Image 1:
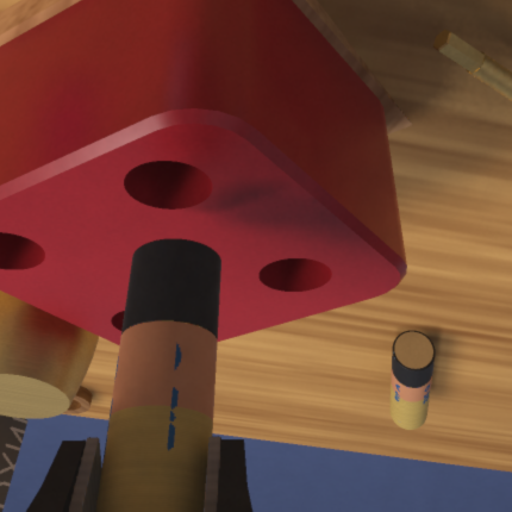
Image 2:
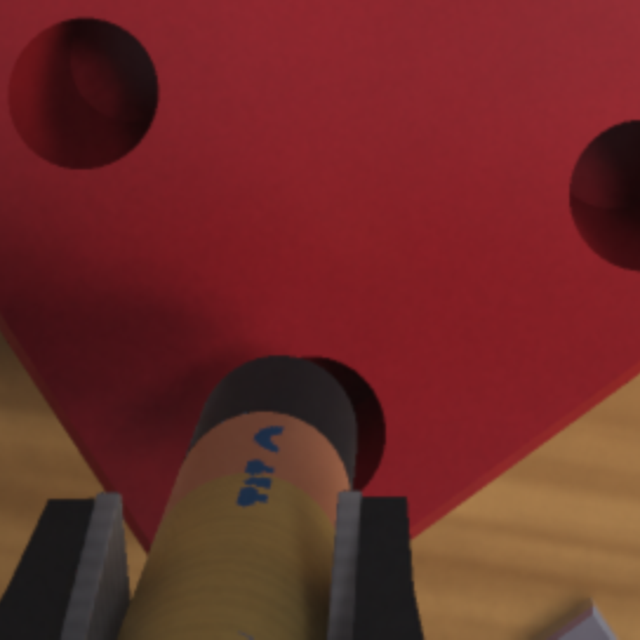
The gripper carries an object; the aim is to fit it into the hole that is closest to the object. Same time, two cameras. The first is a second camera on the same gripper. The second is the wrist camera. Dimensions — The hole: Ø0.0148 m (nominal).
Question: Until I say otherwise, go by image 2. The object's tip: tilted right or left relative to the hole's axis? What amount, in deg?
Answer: Left, 1°

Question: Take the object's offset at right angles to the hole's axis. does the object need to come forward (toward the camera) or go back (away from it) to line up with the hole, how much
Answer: back, 3.8 mm
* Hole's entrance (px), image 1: (168, 186)
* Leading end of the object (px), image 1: (177, 258)
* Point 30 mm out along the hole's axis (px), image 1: (149, 370)
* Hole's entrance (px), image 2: (310, 434)
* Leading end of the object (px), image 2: (277, 435)
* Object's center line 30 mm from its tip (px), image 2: (235, 615)
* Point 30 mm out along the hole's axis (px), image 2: (277, 596)
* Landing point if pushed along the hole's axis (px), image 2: (289, 388)
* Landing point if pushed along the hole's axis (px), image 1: (182, 199)
